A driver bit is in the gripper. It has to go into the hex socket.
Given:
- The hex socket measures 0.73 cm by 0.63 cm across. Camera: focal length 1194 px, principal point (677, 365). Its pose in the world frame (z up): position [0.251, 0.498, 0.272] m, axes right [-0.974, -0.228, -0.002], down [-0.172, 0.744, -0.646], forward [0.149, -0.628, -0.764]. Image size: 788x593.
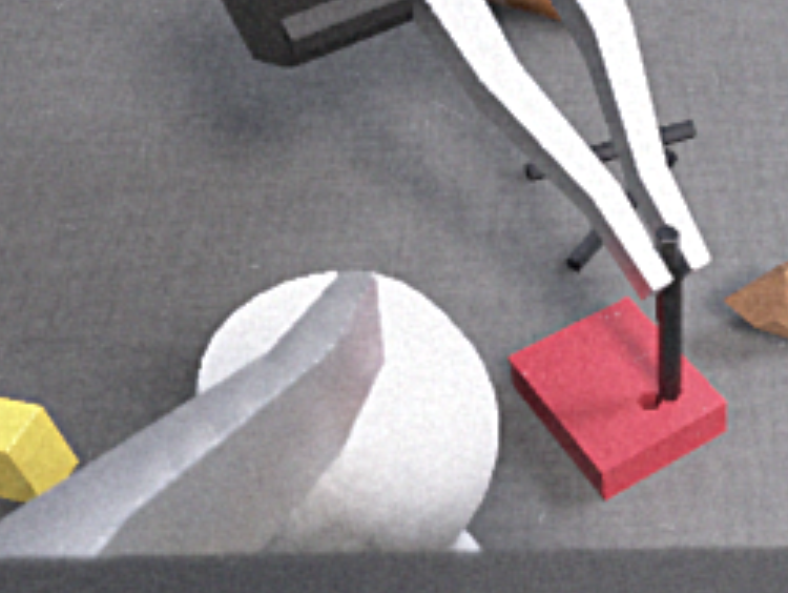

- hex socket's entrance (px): (649, 401)
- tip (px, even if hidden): (670, 394)
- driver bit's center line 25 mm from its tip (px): (669, 334)
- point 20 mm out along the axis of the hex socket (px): (648, 353)
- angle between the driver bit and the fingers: 59°
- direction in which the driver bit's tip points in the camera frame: [0.00, 0.65, 0.76]
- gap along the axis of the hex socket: 0.1 mm
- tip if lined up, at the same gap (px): (649, 400)
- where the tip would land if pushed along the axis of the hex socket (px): (670, 394)
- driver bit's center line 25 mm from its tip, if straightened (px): (669, 334)
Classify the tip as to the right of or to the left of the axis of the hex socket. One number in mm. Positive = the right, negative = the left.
5.7
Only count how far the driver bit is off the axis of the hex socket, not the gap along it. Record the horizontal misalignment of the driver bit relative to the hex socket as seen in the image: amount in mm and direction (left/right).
5.7 mm right
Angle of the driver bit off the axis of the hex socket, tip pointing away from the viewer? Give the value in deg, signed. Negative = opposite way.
0
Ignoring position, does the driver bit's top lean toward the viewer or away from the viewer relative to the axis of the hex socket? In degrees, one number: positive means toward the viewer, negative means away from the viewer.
0
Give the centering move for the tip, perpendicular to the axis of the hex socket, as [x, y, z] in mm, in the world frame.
[5.0, 3.5, 0.0]
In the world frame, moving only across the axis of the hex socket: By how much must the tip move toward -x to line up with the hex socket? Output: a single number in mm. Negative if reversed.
-5.0
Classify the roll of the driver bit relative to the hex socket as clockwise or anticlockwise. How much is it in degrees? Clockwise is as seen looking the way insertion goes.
Can't tell exactly from this view: somewhere between 11° clockwise and 28° anticlockwise. I'd look again from closer, or from another side.
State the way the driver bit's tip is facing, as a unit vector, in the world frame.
[0.00, 0.00, -1.00]
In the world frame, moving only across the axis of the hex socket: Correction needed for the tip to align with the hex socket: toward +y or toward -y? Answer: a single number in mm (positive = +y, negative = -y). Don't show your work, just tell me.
3.5
